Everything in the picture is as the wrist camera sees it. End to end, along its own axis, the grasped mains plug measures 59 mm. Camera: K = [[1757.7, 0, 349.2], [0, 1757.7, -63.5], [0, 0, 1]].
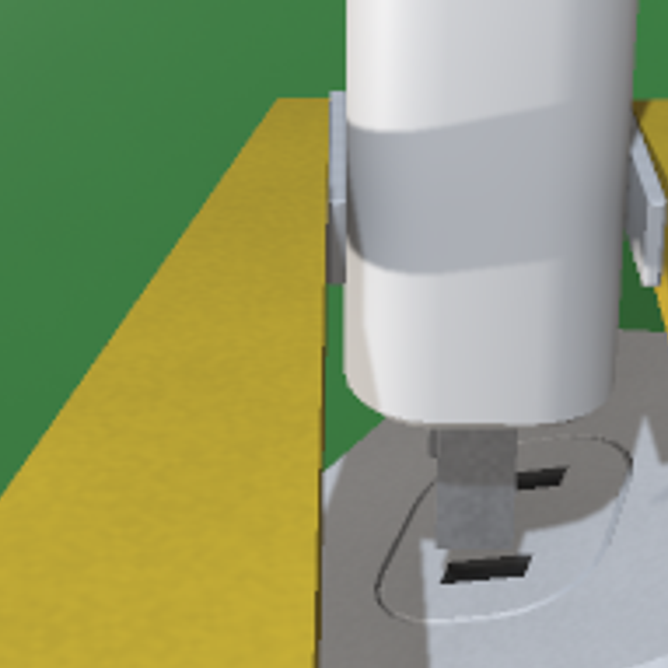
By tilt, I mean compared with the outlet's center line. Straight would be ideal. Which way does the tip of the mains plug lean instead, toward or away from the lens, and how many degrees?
Away from the lens, 10°
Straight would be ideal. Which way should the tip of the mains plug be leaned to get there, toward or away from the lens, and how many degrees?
Toward the lens, 10°
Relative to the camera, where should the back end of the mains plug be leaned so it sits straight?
Away from the camera
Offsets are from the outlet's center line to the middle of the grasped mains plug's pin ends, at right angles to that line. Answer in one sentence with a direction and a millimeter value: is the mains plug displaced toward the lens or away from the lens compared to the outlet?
It is displaced 1.0 mm toward the lens.
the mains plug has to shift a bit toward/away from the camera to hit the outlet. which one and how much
away, 1.0 mm
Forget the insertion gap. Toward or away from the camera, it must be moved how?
Away from the camera
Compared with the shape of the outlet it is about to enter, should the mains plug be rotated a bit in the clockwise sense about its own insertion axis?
Yes
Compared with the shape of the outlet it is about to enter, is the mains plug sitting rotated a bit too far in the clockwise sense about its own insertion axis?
No
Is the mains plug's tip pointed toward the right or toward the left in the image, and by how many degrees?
Toward the left, 19°
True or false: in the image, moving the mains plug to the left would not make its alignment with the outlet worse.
False
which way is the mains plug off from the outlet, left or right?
left
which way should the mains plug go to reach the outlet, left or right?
right
